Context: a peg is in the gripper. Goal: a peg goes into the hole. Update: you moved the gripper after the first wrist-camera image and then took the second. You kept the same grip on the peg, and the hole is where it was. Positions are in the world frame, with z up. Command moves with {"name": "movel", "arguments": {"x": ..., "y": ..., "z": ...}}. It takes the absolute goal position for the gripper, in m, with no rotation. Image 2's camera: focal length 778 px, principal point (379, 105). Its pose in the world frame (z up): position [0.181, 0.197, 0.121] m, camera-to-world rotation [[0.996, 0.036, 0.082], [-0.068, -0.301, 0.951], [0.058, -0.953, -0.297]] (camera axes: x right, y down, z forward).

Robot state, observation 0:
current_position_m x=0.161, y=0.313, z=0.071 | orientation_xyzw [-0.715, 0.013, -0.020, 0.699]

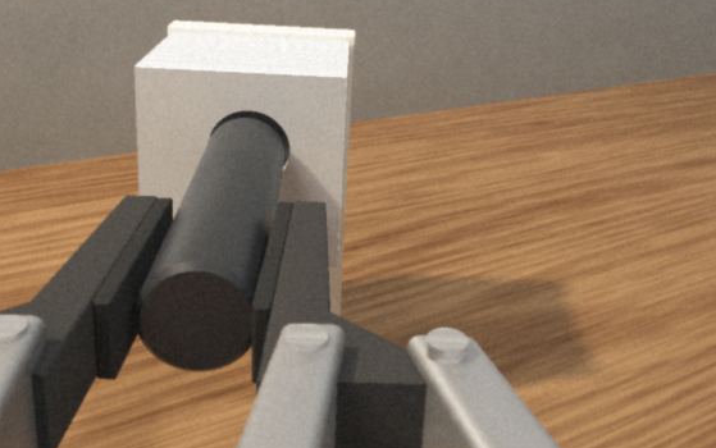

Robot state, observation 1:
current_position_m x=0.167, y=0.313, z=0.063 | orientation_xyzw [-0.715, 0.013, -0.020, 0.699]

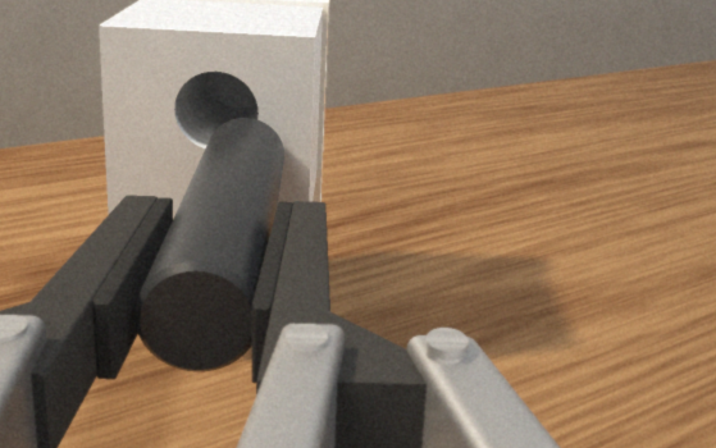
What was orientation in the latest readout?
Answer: [-0.715, 0.013, -0.020, 0.699]
